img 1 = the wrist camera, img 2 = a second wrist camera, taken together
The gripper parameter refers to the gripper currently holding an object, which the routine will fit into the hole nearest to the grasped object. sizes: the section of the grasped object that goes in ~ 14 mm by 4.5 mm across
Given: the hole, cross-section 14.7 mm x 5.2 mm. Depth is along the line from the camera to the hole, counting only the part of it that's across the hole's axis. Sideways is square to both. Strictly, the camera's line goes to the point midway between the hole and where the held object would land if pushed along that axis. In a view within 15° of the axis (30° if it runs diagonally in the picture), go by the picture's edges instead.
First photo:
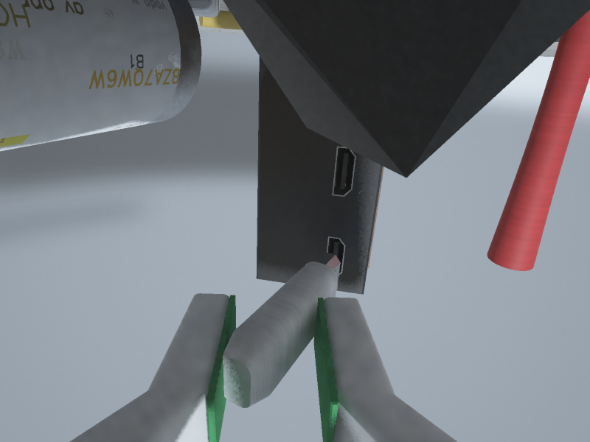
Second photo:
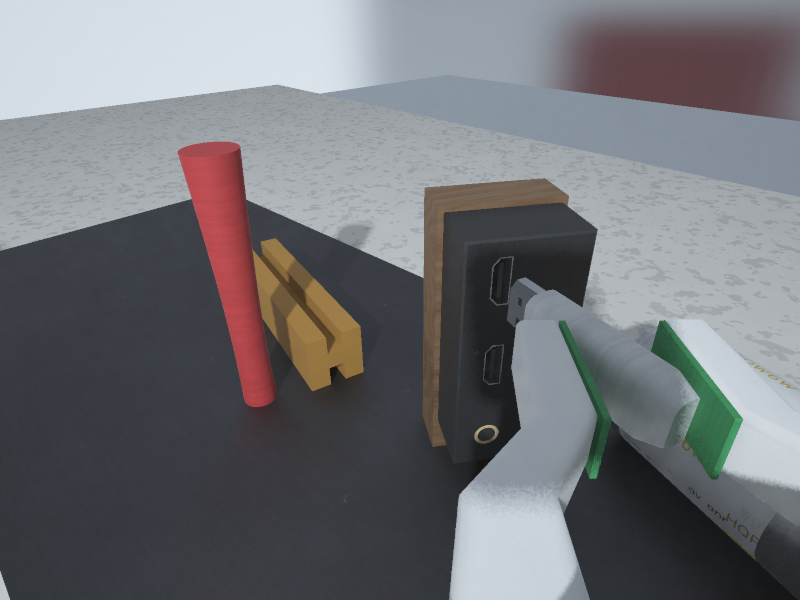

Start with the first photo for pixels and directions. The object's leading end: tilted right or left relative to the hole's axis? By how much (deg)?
right, 18°

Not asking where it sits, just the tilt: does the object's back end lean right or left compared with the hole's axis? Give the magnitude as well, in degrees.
left, 18°

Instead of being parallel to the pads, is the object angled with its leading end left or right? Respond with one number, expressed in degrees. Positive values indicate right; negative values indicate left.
29

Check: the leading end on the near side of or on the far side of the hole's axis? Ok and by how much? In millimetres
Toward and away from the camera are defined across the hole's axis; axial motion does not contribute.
near side, 0.3 mm

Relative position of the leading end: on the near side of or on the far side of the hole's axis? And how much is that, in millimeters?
near side, 0.3 mm
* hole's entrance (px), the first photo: [334, 258]
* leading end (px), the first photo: [332, 274]
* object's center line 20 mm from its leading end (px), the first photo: [302, 306]
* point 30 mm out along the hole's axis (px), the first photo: [325, 312]
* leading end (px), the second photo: [514, 302]
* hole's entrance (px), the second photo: [501, 281]
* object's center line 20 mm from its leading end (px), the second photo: [569, 342]
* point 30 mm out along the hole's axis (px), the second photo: [546, 343]
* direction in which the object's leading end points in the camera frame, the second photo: [-0.47, -0.46, 0.75]
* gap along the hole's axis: 10.7 mm
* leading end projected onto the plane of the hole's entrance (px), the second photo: [500, 282]
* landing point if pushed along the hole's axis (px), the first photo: [335, 257]

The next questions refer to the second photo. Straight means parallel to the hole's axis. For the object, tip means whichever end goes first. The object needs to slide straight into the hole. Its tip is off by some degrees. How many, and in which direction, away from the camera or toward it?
11 degrees, toward the camera.
